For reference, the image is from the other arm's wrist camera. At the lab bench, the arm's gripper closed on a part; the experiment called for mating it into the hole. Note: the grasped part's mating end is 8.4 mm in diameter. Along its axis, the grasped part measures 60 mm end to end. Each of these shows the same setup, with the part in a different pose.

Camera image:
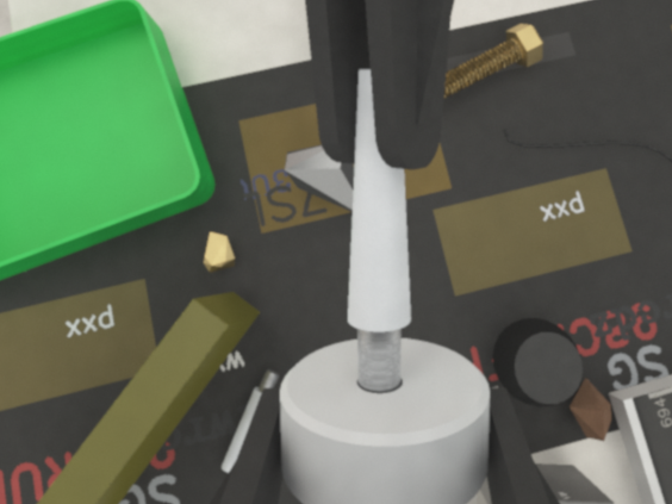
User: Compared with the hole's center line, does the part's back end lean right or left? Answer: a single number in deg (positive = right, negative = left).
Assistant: 0

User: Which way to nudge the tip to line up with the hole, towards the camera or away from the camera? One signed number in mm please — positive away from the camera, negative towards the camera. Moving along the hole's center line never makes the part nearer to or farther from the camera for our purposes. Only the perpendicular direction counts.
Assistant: 0

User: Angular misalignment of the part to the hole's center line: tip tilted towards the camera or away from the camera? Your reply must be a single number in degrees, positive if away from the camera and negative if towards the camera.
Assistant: 0
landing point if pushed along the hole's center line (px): [379, 381]
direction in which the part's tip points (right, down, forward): [0.00, 0.99, 0.11]
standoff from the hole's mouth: 0 mm

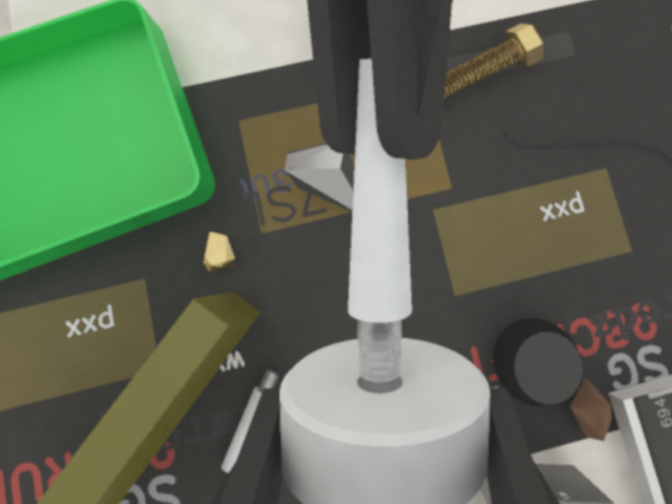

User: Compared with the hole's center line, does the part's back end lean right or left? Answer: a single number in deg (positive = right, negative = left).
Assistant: 0

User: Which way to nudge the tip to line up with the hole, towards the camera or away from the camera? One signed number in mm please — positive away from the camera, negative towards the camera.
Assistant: 0

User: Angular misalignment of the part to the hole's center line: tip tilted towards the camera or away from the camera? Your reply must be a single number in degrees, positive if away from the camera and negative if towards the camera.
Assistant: 0
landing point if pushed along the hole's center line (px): [379, 381]
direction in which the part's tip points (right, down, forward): [0.00, 0.99, 0.11]
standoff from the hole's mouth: 2 mm

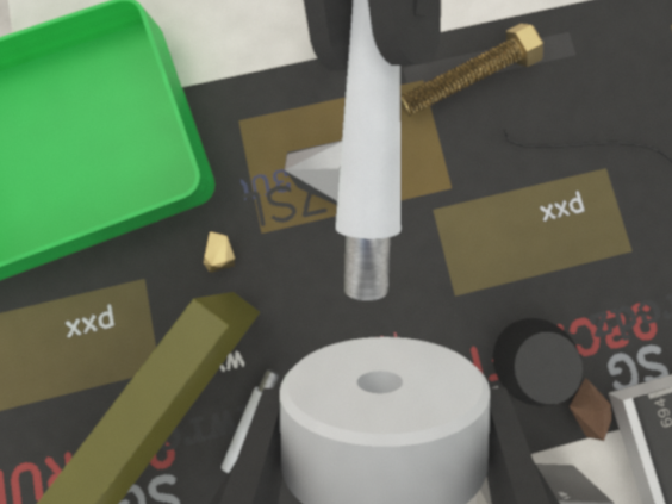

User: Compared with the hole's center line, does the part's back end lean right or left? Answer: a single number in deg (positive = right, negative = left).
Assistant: +2

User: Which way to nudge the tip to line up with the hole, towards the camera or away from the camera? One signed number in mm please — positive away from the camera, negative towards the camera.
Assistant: 0

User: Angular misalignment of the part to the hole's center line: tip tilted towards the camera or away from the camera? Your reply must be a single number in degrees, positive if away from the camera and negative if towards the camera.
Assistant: +4
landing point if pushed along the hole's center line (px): [366, 381]
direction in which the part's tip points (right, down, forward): [-0.04, 0.98, 0.18]
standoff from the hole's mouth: 18 mm

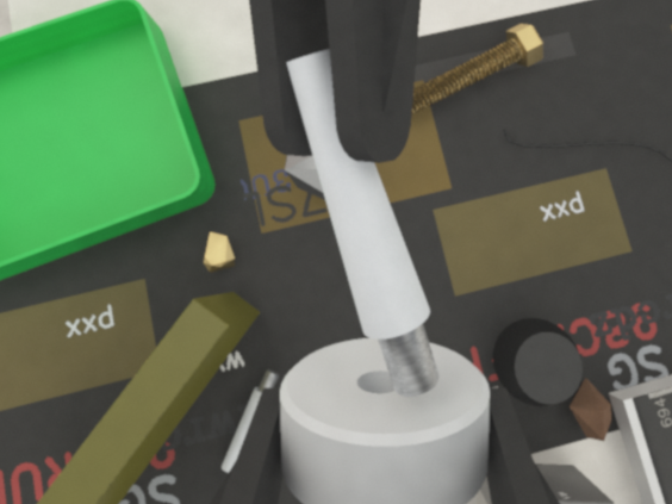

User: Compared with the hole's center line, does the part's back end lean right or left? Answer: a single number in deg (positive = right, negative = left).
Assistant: -17

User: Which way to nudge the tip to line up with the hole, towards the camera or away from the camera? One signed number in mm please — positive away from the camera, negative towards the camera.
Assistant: +10

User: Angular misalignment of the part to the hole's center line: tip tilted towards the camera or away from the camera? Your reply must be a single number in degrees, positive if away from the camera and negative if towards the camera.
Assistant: +4
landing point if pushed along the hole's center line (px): [416, 408]
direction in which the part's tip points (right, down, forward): [0.30, 0.94, 0.17]
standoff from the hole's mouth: 5 mm

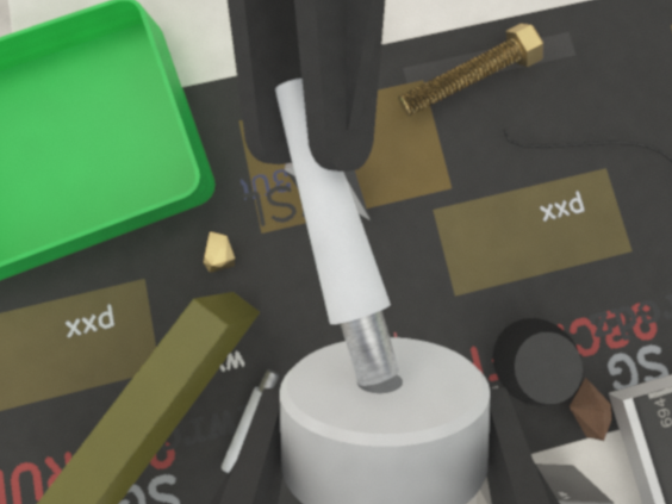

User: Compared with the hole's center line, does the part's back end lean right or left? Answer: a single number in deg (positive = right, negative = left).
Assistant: -17

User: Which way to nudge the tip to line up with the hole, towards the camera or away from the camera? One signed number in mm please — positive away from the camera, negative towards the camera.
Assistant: +1

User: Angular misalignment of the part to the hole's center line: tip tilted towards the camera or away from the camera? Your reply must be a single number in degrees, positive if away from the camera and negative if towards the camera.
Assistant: -13
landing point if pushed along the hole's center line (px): [379, 385]
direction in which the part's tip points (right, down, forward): [0.29, 0.95, -0.11]
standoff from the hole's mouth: 2 mm

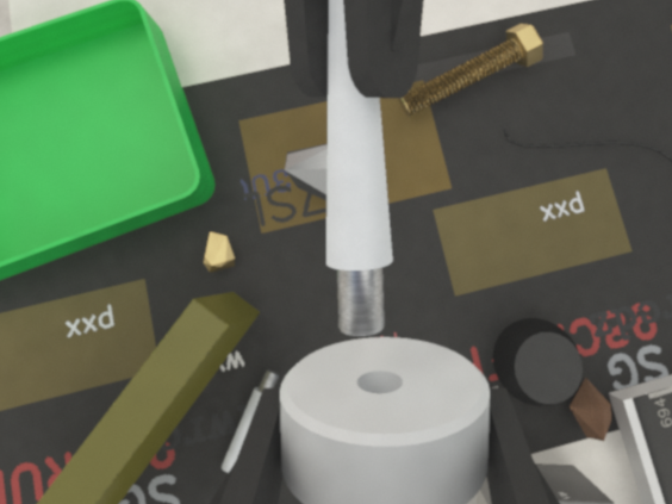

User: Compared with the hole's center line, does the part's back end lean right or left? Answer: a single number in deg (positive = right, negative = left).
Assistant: -2

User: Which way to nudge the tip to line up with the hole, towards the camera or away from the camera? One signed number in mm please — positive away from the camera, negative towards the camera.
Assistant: +4

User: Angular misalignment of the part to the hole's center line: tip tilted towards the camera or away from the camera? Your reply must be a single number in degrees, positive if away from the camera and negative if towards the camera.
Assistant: -2
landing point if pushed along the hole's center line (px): [362, 392]
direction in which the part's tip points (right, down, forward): [0.03, 1.00, 0.09]
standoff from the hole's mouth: 13 mm

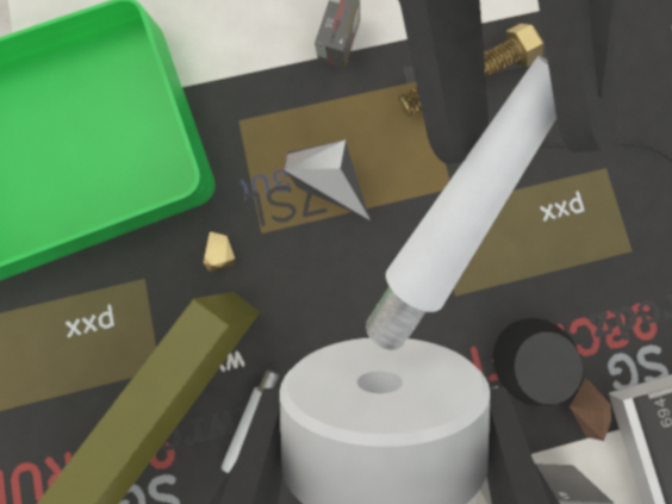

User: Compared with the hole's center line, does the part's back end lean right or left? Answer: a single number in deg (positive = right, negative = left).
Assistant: +27

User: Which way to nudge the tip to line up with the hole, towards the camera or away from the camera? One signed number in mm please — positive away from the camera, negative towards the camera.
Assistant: -1

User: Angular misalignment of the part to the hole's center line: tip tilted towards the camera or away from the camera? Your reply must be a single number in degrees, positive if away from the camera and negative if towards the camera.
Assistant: +18
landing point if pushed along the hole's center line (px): [384, 378]
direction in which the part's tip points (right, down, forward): [-0.46, 0.81, 0.37]
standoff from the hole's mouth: 9 mm

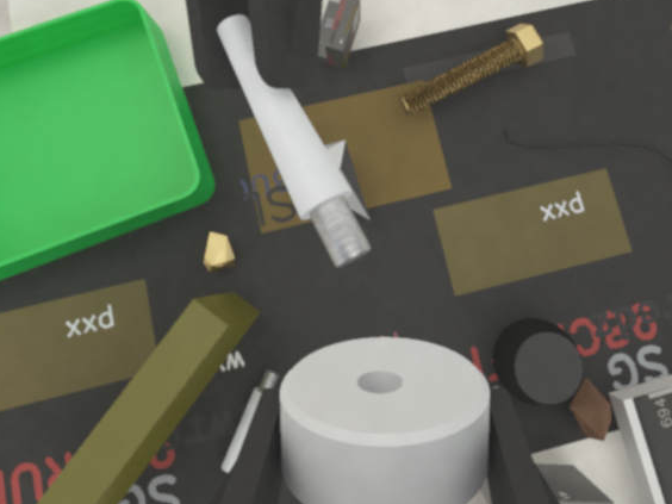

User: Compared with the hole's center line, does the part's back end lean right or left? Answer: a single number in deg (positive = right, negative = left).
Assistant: -28

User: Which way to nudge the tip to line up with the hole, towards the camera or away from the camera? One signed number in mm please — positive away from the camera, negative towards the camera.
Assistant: -10

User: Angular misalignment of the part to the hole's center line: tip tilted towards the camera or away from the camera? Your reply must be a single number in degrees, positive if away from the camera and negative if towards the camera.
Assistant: -22
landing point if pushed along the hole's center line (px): [354, 358]
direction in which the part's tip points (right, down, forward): [0.48, 0.85, -0.22]
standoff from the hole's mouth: 22 mm
